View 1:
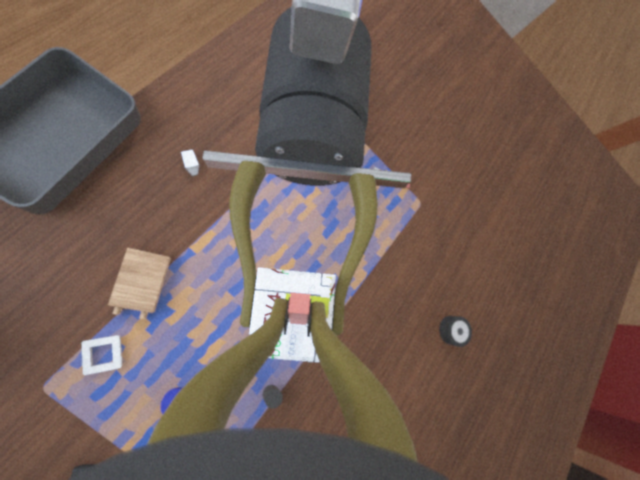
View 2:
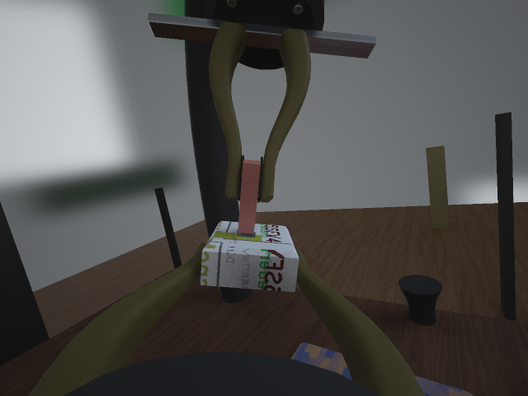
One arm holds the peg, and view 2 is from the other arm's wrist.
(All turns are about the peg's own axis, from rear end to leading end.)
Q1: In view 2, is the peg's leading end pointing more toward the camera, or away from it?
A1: away

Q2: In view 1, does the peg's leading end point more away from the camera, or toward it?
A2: away

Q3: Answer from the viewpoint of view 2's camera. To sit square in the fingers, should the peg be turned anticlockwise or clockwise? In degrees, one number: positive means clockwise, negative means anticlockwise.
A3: 0
